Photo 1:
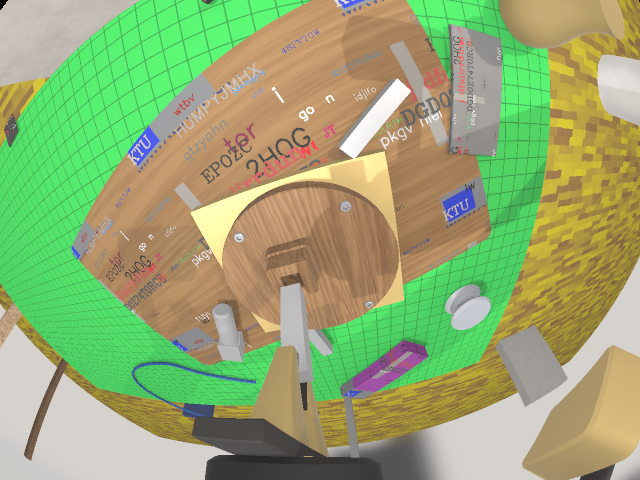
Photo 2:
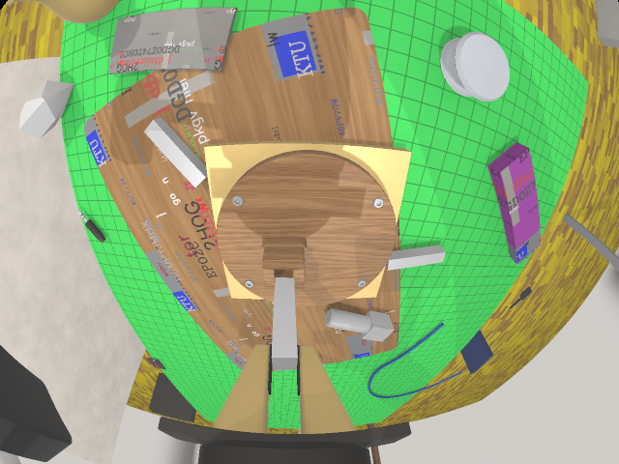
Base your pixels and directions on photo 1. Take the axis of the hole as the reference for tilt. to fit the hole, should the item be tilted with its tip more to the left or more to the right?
right
